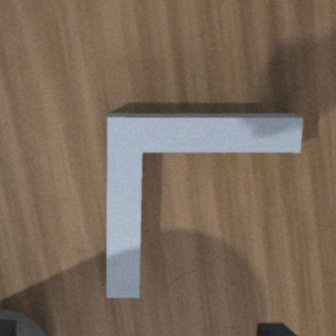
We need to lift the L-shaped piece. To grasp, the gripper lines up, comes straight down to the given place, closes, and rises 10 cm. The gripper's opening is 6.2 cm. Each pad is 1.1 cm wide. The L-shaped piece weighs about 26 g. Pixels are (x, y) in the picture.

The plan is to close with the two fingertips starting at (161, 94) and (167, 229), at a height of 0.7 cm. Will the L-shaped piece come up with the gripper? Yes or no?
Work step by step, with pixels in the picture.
Way in: clear.
The fingers overlap it by 0.6 cm from their tips.
Width at the pads: 1.4 cm
Once gripped, the pads press on it head-on.
Weight: about 26 g
Center of mass: (165, 174), 1.9 cm horizontally from the middle of where it's gripped
The pads can hold that.
Answer: Yes
